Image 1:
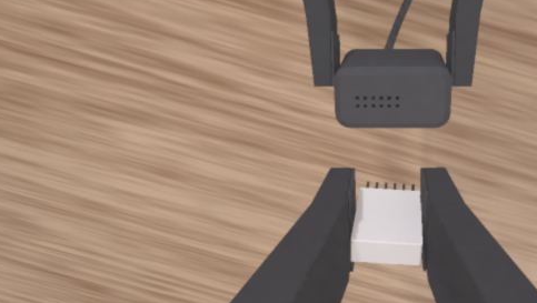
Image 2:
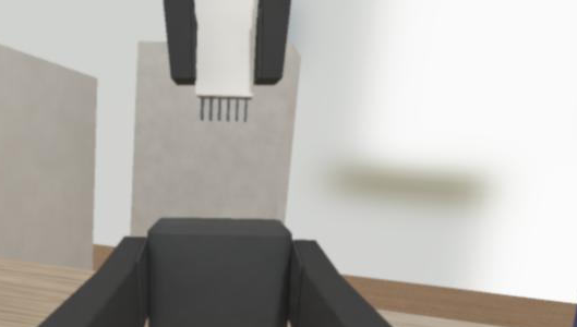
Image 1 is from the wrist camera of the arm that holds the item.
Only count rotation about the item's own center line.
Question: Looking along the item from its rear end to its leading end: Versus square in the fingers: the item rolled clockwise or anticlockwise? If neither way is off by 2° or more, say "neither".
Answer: Clockwise
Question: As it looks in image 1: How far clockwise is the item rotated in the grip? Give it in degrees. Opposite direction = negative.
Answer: 3
